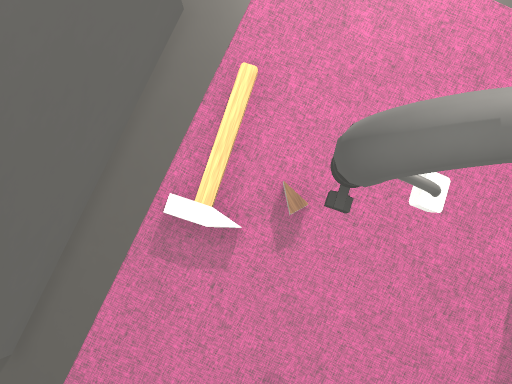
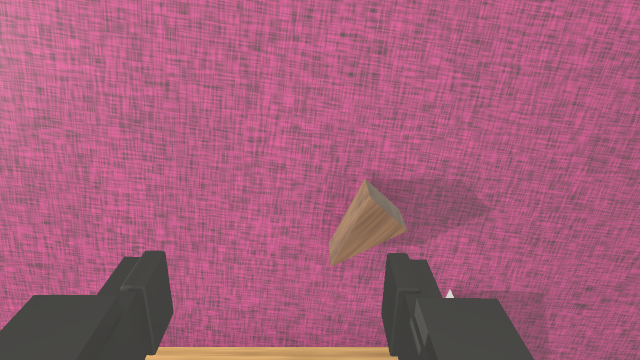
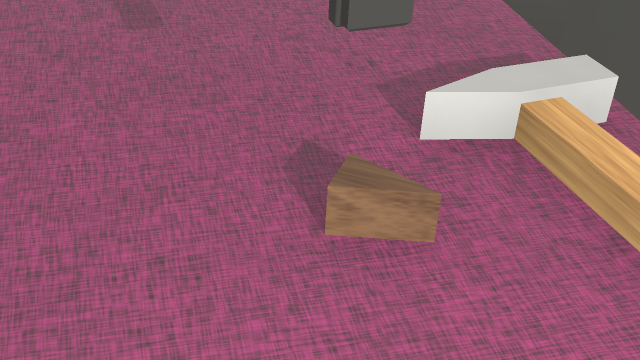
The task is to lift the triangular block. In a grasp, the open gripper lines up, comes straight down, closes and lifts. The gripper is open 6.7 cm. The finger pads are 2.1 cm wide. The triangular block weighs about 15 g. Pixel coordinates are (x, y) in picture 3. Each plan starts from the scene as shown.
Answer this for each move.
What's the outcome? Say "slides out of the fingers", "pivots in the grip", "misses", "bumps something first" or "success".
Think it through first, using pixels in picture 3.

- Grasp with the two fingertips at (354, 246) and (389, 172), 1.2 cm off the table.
Way in: clear.
The fingers overlap it by 1.7 cm from their tips.
Width at the pads: 2.7 cm
Once gripped, the pads press on it about 20° from head-on.
Weight: about 15 g
Center of mass: (370, 201), 0.2 cm horizontally from the middle of where it's gripped
The pads can hold that.
Answer: success

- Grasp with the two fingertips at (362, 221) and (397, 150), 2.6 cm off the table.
Way in: clear.
The fingers overlap it by 0.3 cm from their tips.
Width at the pads: 2.6 cm
Once gripped, the pads press on it about 20° from head-on.
Weight: about 15 g
Center of mass: (370, 201), 0.3 cm horizontally from the middle of where it's gripped
The pads can hold that.
Answer: success

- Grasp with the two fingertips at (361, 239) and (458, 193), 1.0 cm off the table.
Way in: clear.
The fingers overlap it by 1.9 cm from their tips.
Width at the pads: 1.6 cm
Once gripped, the pads press on it about 20° from head-on.
Weight: about 15 g
Center of mass: (370, 201), 1.8 cm horizontally from the middle of where it's gripped
The pads can hold that.
Answer: success
